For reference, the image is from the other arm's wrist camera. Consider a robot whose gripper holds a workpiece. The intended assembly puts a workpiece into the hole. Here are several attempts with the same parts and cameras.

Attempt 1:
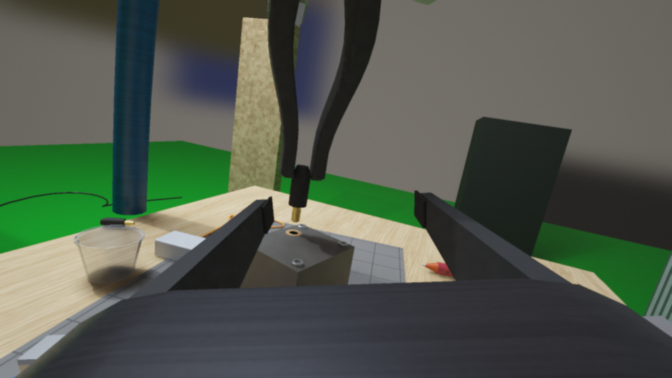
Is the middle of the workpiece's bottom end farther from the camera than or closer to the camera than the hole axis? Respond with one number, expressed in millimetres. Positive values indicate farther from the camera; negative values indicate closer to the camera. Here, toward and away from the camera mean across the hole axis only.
0.0

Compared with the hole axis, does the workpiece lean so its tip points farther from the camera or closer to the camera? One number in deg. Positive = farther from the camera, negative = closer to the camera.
0.0
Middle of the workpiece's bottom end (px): [295, 221]
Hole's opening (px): [293, 232]
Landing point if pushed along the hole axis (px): [293, 232]

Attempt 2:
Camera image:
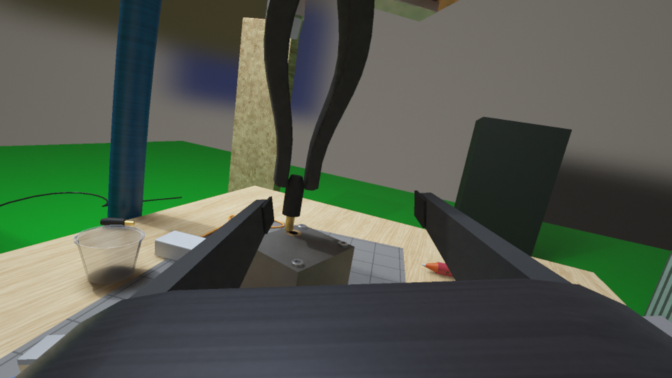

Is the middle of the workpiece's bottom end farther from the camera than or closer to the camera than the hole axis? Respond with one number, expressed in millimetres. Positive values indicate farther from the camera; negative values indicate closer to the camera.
+0.5

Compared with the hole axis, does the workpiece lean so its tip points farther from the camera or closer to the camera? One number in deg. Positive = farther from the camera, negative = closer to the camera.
-2.0
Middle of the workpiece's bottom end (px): [288, 230]
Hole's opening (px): [293, 232]
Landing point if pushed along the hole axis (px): [288, 231]

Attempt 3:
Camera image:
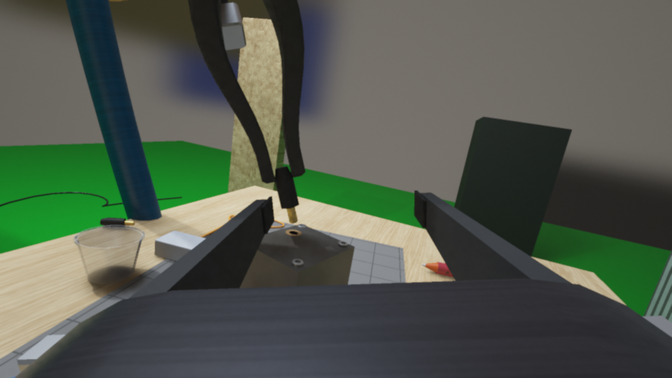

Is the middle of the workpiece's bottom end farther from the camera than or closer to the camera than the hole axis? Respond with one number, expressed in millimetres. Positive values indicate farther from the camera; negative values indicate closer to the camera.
+1.1

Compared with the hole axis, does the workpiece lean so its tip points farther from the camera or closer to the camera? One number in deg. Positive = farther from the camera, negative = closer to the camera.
-4.4
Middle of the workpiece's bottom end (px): [294, 222]
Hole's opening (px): [293, 232]
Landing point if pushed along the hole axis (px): [292, 232]

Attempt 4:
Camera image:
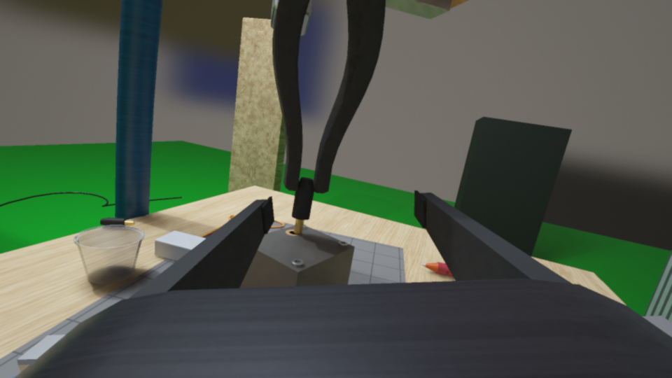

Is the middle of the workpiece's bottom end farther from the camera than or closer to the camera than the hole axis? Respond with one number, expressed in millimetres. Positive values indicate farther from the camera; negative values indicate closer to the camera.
-1.0

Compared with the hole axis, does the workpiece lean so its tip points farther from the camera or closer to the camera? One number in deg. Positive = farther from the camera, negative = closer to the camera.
-2.2
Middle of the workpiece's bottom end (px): [297, 233]
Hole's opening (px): [293, 232]
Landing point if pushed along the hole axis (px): [297, 233]

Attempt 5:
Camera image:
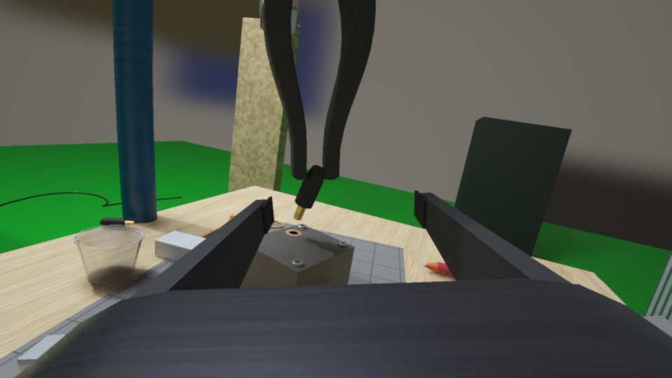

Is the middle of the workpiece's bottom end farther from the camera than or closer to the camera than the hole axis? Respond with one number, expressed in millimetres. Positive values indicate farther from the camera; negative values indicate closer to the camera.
-4.0

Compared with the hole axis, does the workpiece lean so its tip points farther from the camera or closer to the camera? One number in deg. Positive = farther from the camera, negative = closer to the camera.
+8.0
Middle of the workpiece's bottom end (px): [296, 218]
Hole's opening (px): [293, 232]
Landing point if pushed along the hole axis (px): [294, 235]

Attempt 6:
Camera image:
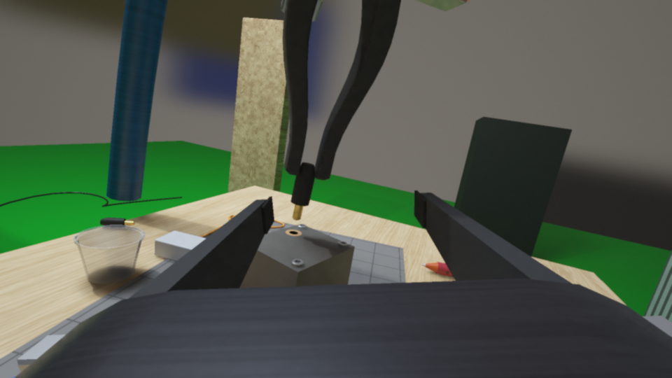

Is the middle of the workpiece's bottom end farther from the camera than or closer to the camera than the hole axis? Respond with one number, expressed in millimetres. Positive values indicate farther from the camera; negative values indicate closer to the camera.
-2.3
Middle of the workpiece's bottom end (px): [296, 219]
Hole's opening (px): [293, 232]
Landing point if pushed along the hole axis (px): [294, 234]

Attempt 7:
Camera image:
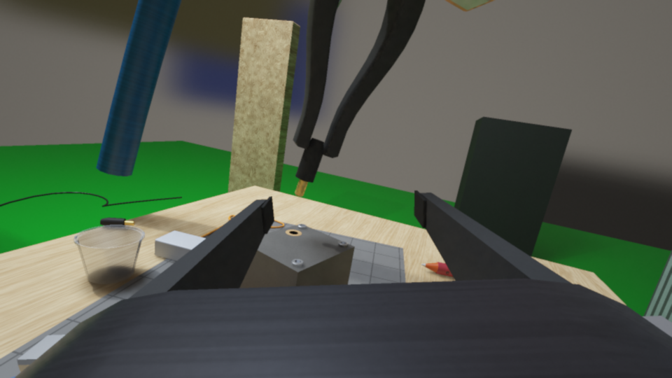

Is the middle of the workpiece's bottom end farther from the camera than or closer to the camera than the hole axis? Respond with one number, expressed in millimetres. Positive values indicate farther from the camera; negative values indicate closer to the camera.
-2.6

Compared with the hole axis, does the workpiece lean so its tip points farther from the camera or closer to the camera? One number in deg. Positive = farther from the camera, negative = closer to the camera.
-1.9
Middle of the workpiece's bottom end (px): [298, 195]
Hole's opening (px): [293, 232]
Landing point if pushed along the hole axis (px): [293, 234]

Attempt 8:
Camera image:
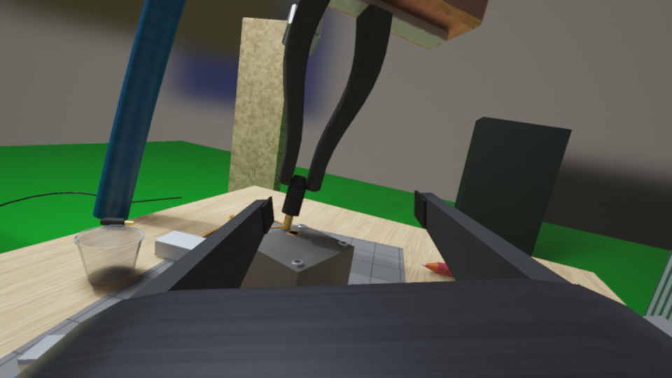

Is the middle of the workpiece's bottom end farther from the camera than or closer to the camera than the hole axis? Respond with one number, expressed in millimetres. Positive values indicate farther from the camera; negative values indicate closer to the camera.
+2.2

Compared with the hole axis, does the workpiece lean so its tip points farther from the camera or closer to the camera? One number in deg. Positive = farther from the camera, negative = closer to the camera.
-7.0
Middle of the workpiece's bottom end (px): [285, 229]
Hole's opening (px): [293, 232]
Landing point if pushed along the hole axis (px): [285, 230]
